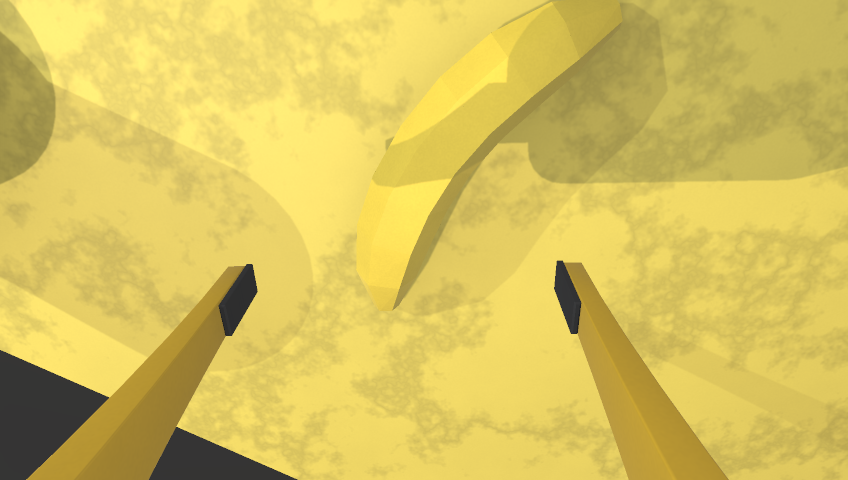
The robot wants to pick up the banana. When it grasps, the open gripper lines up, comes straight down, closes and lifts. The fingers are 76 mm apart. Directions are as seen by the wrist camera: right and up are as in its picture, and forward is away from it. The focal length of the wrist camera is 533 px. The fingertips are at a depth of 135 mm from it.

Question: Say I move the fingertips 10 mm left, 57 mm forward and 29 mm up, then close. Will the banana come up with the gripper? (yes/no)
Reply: yes

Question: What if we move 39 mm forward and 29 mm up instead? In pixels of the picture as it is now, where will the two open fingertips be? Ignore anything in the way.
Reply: [293, 179] and [525, 176]

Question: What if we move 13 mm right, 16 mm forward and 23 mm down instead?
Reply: [319, 351] and [587, 350]

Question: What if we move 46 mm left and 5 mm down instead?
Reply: [74, 295] and [369, 292]

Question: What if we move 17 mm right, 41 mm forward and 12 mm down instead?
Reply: [346, 306] and [578, 304]
